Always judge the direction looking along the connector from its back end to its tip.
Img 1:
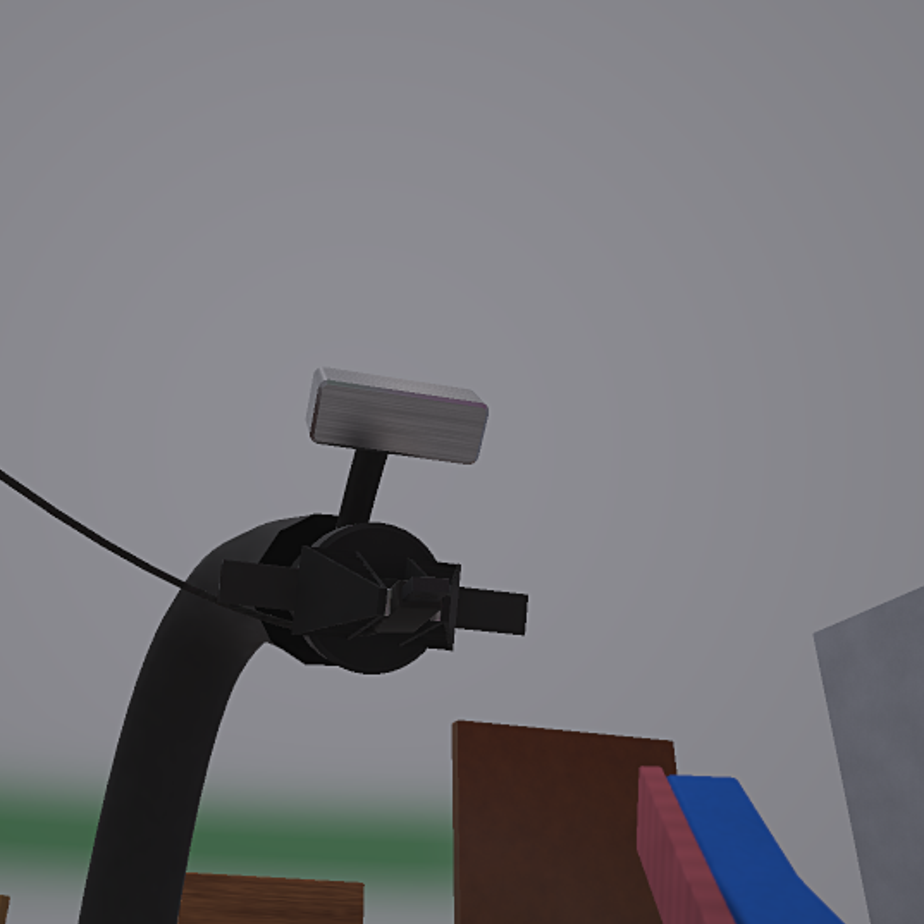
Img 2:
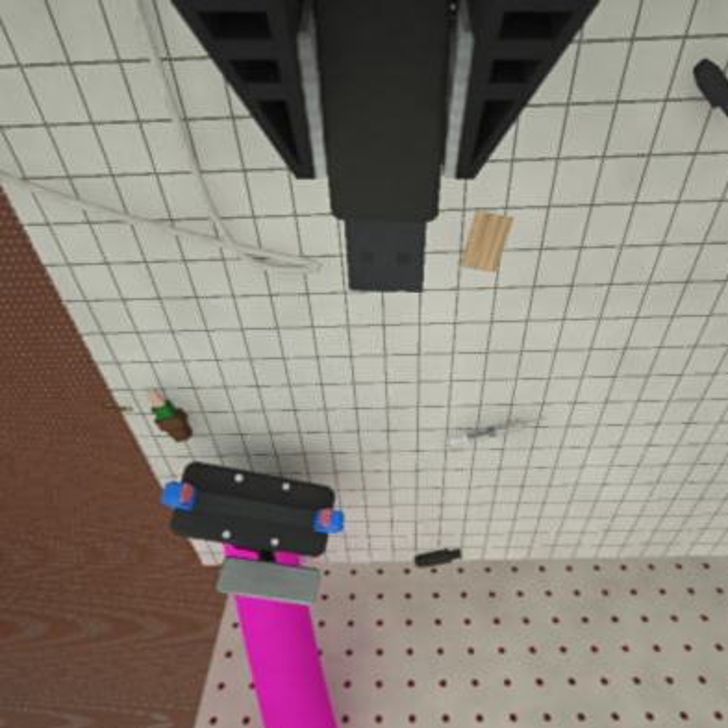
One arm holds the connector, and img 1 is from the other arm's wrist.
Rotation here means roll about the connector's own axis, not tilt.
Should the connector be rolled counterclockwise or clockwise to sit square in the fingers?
counterclockwise
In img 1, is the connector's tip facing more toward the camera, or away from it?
toward
